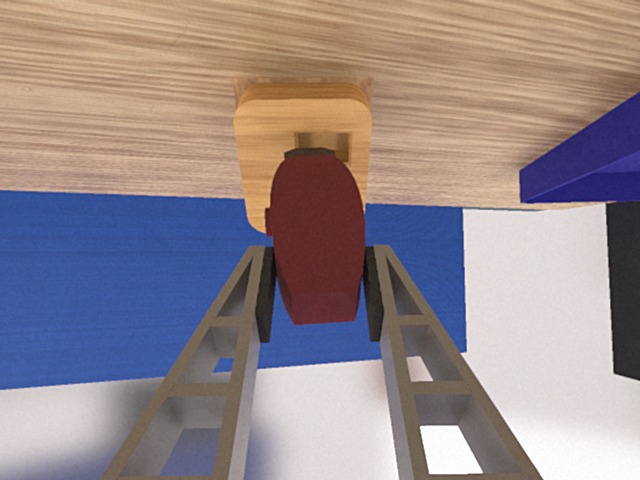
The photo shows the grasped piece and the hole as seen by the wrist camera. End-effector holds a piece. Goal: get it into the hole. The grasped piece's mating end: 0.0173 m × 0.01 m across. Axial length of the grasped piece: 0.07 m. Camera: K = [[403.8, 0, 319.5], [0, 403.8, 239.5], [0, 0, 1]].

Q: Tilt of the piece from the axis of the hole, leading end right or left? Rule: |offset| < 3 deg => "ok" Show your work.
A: Leading end at (308, 154)
50 mm back along its center line: (318, 251)
If it were straight, that would be at (305, 243)
The difference has a component of 12.8 px right
At about 3.71 px/mm, that's 12.8 / 3.71 = 3.5 mm
Its tail end leans asin(3.5 / 50) = 4° that way, so its leading end points left
Answer: Left
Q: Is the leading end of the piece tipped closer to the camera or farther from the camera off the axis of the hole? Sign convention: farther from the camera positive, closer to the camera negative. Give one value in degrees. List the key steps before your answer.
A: Leading end at (308, 154)
50 mm back along its center line: (318, 251)
If it were straight, that would be at (305, 243)
The difference has a component of 7.6 px farther from the camera
At about 2.8 px/mm, that's 7.6 / 2.8 = 2.7 mm
Its tail end leans asin(2.7 / 50) = 3° that way, so its leading end points closer to the camera
Answer: -3
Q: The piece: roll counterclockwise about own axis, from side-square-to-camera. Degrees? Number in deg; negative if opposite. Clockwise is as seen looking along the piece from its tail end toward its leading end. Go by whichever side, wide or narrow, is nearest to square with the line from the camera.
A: -4
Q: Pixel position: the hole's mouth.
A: (323, 149)
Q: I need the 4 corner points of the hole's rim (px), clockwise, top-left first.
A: (296, 134), (350, 133), (348, 163), (297, 163)
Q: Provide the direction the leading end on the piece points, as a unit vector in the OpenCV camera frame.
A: [-0.08, -0.68, 0.73]
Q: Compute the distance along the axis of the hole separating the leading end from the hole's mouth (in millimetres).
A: 2.8 mm
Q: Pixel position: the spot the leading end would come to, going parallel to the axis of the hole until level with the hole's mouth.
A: (308, 150)
